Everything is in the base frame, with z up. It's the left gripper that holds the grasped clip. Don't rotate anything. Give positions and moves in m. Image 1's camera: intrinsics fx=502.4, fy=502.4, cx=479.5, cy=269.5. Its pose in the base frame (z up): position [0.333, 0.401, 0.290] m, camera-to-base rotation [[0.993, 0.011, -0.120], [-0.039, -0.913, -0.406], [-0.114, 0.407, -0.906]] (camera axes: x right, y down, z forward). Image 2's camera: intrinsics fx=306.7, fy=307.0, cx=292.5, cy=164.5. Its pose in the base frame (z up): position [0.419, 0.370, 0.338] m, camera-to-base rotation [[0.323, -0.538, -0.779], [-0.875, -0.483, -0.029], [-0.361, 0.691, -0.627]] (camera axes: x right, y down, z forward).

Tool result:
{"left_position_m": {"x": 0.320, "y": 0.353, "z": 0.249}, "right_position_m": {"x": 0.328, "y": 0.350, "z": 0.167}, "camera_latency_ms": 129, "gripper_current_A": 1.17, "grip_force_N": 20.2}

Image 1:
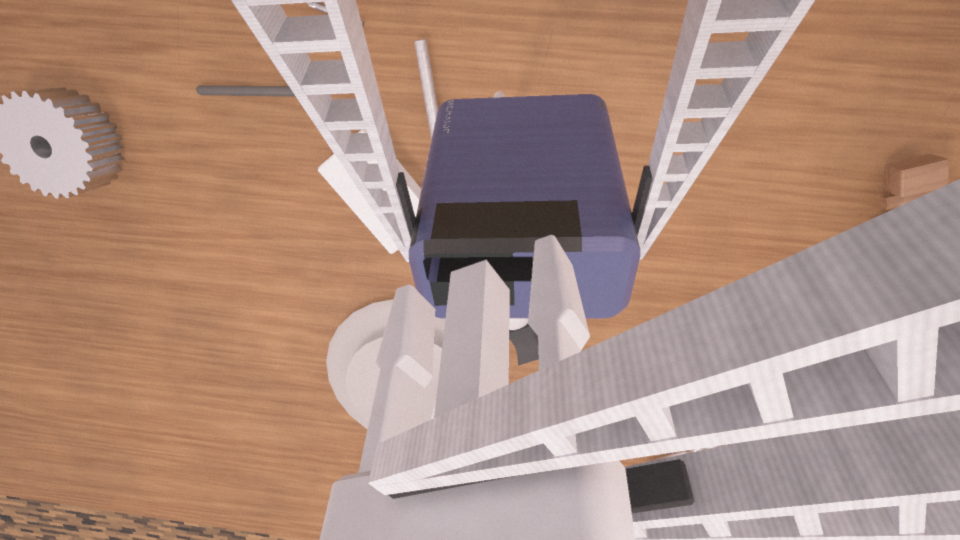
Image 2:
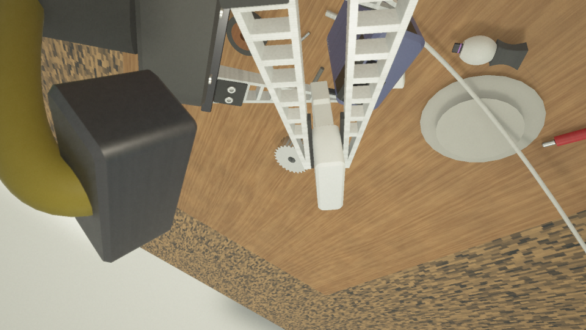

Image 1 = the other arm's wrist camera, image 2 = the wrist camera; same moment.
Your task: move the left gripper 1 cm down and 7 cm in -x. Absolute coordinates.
{"x": 0.250, "y": 0.353, "z": 0.239}
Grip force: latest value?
20.2 N
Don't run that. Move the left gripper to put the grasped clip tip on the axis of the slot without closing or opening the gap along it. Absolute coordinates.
{"x": 0.319, "y": 0.327, "z": 0.238}
